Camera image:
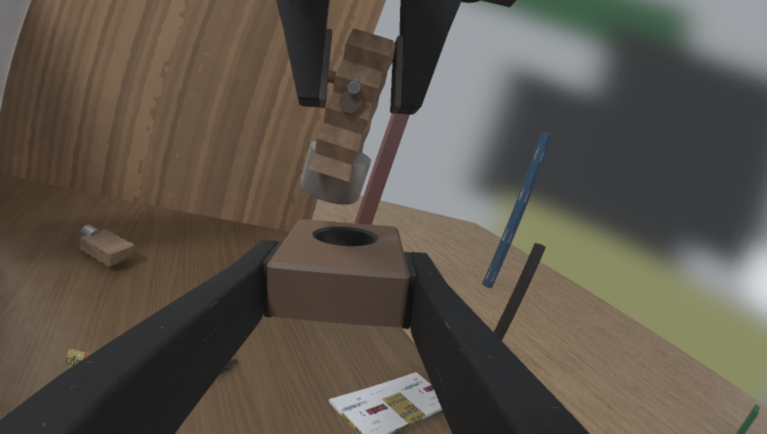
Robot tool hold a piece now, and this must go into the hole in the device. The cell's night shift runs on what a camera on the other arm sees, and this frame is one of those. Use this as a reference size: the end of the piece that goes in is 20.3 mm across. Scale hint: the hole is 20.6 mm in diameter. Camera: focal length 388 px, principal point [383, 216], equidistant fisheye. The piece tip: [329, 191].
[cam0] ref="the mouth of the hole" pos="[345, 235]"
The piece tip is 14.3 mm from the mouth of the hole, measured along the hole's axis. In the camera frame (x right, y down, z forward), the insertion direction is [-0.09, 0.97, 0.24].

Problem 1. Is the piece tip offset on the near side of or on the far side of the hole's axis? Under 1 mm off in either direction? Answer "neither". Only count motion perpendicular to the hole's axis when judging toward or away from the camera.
Far side
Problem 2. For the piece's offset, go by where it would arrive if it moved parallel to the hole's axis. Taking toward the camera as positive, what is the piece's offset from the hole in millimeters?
-2.0 mm
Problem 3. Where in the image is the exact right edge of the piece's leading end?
[357, 198]
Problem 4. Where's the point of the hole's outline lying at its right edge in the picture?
[375, 237]
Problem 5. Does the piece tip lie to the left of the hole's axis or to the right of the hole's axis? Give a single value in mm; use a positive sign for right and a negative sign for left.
-6.3
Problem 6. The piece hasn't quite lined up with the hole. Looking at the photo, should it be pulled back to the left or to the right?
It should be pulled back to the right.
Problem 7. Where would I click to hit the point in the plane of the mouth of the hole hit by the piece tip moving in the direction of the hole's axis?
[327, 232]
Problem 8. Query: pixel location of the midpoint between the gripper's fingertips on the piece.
[359, 107]
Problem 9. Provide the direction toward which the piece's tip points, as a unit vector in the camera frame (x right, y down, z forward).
[-0.31, 0.88, 0.37]
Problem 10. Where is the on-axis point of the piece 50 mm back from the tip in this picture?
[375, 43]
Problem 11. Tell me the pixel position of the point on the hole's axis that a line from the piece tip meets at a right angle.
[348, 193]
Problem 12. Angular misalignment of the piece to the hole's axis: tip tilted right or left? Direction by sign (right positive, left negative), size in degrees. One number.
-12
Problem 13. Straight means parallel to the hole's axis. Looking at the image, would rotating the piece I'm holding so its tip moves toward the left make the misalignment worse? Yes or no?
Yes
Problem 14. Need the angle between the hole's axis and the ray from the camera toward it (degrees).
73 deg
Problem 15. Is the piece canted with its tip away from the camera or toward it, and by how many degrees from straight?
Tip away from the camera, 10°
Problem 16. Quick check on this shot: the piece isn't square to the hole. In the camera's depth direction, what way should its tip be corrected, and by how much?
Toward the camera, 10°
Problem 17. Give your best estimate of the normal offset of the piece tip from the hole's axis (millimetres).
6.6 mm
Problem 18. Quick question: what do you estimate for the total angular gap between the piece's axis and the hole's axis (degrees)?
16 deg
